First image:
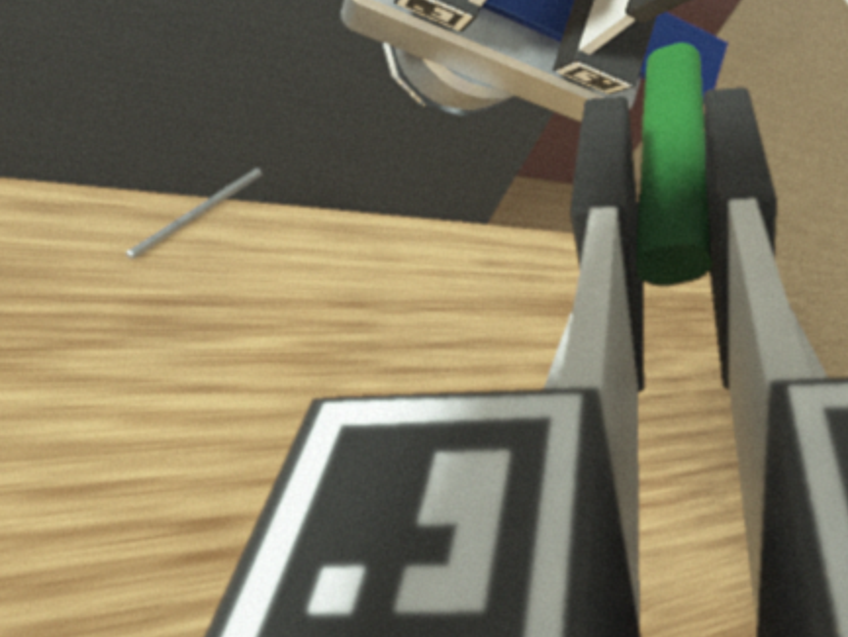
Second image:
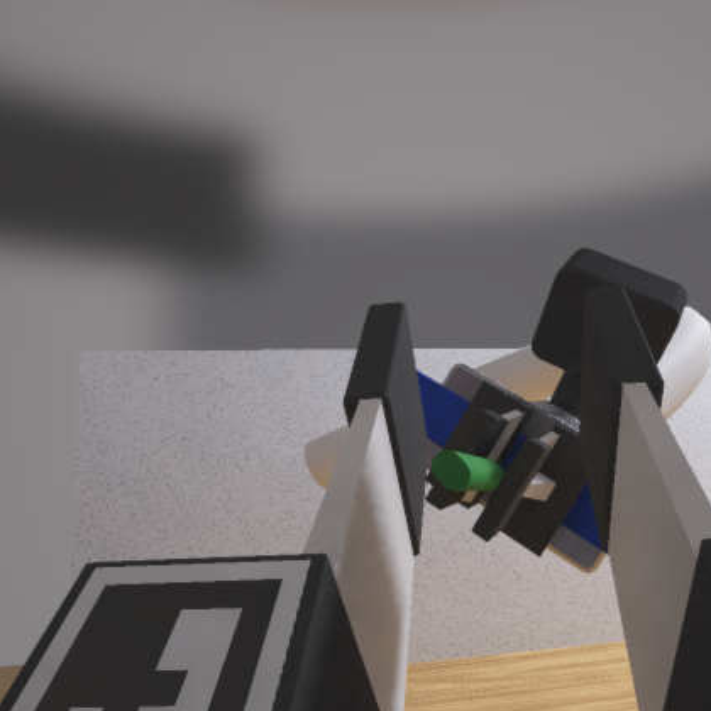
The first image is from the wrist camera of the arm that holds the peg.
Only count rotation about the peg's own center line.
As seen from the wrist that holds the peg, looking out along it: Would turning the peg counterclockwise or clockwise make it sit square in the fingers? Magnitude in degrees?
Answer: Clockwise, 15°
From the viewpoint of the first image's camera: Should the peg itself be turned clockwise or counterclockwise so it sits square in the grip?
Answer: Clockwise
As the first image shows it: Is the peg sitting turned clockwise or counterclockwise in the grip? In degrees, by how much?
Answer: Counterclockwise, 15°
